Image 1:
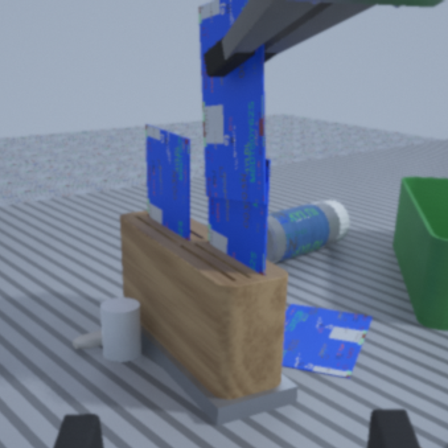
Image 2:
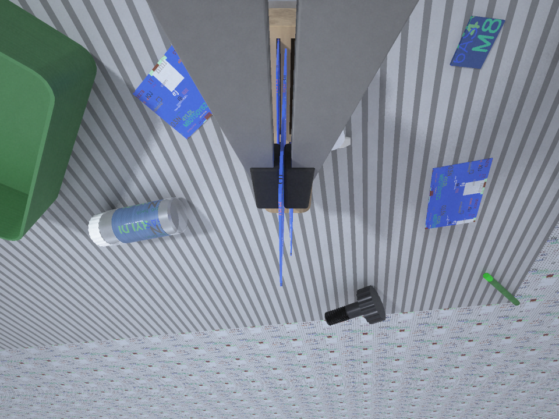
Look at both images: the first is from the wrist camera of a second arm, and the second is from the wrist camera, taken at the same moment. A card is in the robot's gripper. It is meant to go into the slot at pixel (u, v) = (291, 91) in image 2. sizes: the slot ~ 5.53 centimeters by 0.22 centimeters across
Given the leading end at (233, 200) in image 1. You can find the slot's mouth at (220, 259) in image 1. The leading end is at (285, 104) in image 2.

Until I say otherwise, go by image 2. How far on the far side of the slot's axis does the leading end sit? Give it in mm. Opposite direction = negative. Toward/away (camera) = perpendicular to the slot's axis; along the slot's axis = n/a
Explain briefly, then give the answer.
Image 2: leading end at (285, 104), slot at (291, 91)
Image 1: leading end at (233, 200), slot at (220, 259)
Let g be the gap along the axis, d the offset away from image 2's camera, and s the offset to the right in image 2
s ≈ -3.8 mm
In image 2 it looks 5.9 mm out along the axis: 0.34 g + 0.94 d + 0.03 s = 5.9
In image 1 it looks 27.3 mm out along the axis: 0.94 g + 0.28 d - 0.18 s = 27.3
Solving: g = 29.6 mm, d = -4.3 mm
Final answer: -4.3

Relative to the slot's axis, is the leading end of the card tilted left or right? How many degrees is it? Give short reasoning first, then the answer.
Leading end at (285, 104)
50 mm back along its center line: (283, 173)
If it were straight, that would be at (286, 157)
The difference has a component of 4.2 px left
At about 2.56 px/mm, that's 4.2 / 2.56 = 1.6 mm
Its rear end leans asin(1.6 / 50) = 2° that way, so its leading end points right
Final answer: 2 degrees right

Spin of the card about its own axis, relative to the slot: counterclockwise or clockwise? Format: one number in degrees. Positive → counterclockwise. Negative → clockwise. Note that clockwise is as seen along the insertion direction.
0

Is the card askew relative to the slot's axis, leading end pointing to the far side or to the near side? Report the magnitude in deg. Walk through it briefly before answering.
If it were straight, the card would be seen about 22° from end-on
It's seen about 31° from end-on
Its rear end leans 31 - 22 = 9° to the far side, so its leading end points to the near side
Final answer: 9 degrees to the near side

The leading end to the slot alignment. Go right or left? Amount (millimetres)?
3.8 mm right
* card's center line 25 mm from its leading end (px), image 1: (232, 144)
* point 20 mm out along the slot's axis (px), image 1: (221, 219)
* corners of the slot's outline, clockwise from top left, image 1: (192, 243), (196, 243), (252, 277), (247, 278)
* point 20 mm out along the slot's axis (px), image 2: (292, 105)
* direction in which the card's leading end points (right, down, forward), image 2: [0.02, -0.77, 0.63]
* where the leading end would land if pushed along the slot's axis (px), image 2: (285, 84)
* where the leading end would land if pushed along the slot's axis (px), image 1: (232, 260)

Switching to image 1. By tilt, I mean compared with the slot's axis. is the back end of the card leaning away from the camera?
yes

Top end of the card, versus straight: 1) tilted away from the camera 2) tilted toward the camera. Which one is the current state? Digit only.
1
